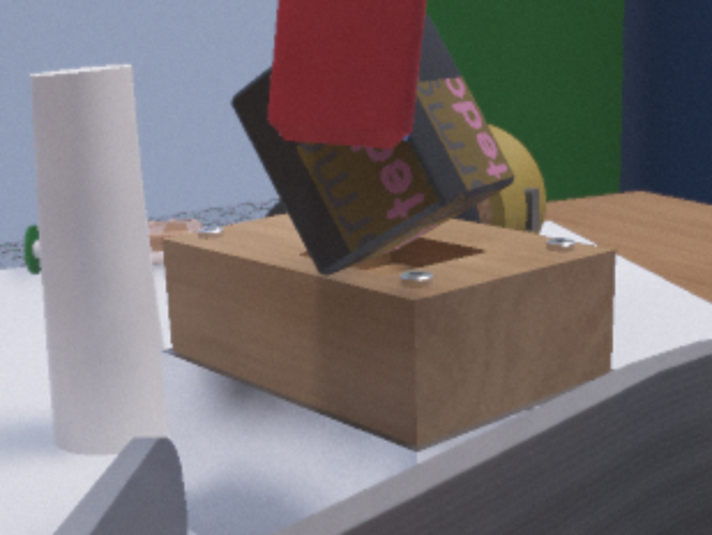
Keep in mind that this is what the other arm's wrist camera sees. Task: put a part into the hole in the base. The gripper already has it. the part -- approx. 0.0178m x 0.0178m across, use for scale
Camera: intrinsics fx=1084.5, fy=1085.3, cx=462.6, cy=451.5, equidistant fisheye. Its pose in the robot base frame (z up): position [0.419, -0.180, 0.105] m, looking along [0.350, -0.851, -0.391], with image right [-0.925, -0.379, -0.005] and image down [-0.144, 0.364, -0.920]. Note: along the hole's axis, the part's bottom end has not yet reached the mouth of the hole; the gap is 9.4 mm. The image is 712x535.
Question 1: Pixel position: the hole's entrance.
[392, 252]
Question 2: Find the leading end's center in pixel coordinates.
[421, 228]
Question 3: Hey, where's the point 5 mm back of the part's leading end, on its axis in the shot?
[400, 187]
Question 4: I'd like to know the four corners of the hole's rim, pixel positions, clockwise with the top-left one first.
[293, 254], [396, 232], [491, 251], [386, 275]
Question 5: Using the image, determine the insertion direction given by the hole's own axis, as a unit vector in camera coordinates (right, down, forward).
[0.00, 0.92, 0.39]
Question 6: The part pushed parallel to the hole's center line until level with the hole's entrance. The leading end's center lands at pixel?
[422, 312]
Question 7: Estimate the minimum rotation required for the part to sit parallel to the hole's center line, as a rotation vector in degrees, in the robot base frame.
[-3, -31, 0]
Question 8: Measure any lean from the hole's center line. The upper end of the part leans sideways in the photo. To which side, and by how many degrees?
Left, 26°
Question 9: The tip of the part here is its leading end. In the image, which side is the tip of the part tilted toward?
Right
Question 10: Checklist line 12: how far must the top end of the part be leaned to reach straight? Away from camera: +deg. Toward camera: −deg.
-17°
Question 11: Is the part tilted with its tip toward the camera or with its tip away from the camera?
It's tilted 17° with its tip toward the camera.
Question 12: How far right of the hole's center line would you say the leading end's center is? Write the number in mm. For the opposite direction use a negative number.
+4
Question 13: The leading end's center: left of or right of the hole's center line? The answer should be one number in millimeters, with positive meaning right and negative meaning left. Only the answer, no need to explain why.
+4
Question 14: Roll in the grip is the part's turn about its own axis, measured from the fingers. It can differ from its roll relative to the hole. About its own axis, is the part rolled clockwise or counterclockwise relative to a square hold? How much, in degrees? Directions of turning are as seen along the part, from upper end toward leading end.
clockwise, 26°
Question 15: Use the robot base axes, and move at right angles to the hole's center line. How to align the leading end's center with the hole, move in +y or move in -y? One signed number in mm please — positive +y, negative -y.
-26
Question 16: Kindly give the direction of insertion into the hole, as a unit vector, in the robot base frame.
[0.00, 0.00, -1.00]
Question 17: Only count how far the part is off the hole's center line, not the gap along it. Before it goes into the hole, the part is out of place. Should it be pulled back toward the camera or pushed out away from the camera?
Pushed out
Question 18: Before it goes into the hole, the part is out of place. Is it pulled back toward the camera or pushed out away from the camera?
Pulled back
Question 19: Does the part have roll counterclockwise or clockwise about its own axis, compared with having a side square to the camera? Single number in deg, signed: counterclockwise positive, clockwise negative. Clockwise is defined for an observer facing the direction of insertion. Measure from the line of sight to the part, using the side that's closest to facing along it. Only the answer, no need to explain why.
-31
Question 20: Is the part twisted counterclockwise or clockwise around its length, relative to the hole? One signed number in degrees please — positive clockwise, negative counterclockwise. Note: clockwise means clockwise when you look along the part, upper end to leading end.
-18
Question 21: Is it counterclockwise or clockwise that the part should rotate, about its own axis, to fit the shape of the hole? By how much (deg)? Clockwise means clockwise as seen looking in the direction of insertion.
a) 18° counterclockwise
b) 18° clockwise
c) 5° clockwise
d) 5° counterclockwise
b
